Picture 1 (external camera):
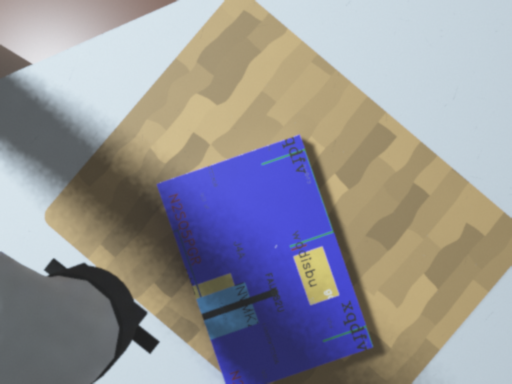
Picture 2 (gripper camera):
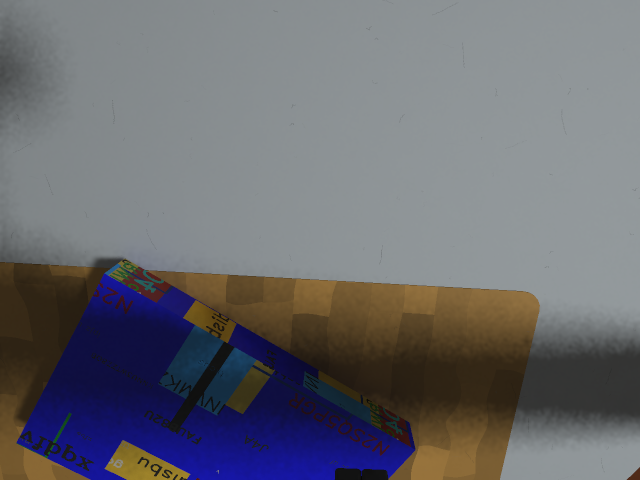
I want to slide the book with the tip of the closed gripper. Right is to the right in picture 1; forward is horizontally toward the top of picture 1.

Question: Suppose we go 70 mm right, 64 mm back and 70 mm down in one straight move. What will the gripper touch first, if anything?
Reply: Nothing
